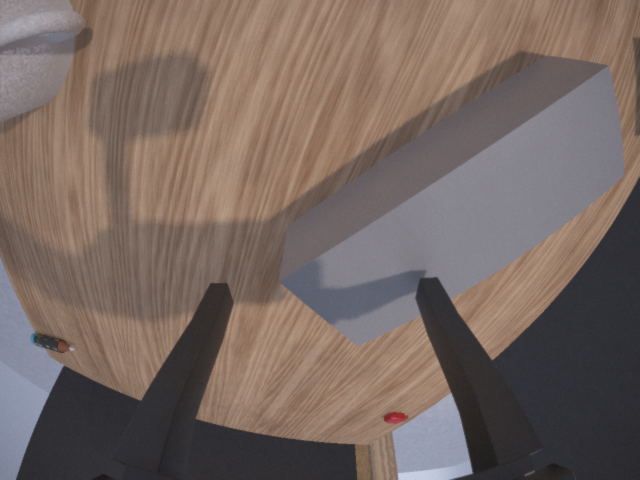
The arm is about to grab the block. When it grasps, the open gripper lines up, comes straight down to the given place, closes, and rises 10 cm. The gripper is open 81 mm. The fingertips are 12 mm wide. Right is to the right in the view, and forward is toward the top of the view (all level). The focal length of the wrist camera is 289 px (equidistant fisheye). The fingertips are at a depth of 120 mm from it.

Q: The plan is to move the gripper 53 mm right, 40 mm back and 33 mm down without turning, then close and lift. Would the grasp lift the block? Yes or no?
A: No
